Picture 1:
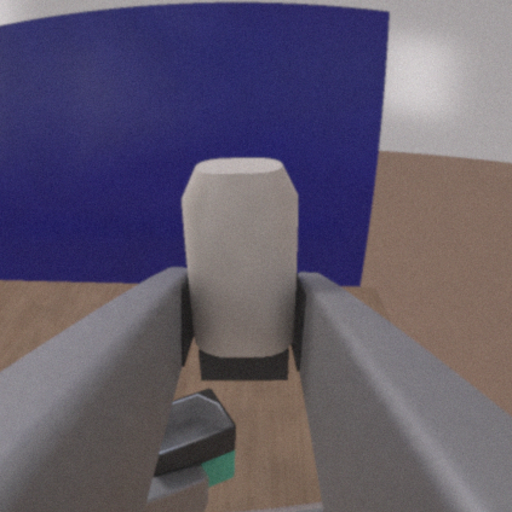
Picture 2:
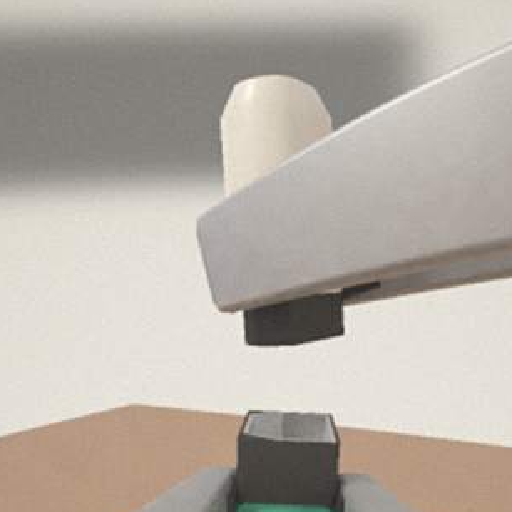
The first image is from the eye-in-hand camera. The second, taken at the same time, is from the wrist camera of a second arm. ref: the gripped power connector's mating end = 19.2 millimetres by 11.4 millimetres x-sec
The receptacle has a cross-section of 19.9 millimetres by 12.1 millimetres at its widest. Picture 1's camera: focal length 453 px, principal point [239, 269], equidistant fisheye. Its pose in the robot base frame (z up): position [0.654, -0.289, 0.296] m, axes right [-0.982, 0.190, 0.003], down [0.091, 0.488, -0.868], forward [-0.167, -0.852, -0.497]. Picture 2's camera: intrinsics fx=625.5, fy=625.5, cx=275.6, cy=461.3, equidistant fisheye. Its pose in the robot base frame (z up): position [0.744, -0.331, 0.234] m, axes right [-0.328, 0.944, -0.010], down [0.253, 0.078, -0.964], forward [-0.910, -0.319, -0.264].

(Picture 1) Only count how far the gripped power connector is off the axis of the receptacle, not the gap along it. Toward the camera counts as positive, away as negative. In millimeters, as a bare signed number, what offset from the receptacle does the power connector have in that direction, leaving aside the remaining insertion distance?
-7

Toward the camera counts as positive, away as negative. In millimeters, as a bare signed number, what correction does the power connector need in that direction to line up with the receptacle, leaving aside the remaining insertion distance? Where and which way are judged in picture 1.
7

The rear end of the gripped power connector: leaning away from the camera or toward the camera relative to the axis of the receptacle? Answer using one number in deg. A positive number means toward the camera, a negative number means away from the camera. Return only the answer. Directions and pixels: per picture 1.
-5

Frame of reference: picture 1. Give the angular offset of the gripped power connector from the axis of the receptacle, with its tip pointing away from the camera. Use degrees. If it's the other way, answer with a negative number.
-5

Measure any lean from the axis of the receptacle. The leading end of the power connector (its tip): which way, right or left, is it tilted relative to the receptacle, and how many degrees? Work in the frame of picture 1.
Right, 3°

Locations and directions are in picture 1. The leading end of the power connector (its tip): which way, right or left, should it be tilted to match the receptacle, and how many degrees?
Left, 3°

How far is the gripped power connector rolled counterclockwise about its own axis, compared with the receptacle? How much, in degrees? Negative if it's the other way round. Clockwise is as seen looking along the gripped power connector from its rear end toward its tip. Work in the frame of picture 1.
-30

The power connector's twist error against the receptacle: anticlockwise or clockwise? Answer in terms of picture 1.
The twist error is clockwise.

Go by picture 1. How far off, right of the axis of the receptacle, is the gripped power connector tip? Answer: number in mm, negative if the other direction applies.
15
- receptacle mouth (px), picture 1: [181, 421]
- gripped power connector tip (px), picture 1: [245, 365]
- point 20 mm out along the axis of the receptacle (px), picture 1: [176, 362]
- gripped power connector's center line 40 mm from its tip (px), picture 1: [239, 198]
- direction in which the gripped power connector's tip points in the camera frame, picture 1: [0.03, 0.89, 0.46]
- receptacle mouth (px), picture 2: [289, 424]
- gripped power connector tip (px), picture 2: [292, 341]
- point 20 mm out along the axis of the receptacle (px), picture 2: [295, 295]
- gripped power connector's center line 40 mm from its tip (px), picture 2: [277, 122]
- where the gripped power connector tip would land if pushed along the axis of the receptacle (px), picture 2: [289, 405]
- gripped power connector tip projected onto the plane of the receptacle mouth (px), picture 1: [243, 398]

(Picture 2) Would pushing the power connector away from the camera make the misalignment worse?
Yes

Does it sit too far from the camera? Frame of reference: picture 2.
Yes.

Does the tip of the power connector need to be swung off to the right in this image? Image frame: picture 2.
No.
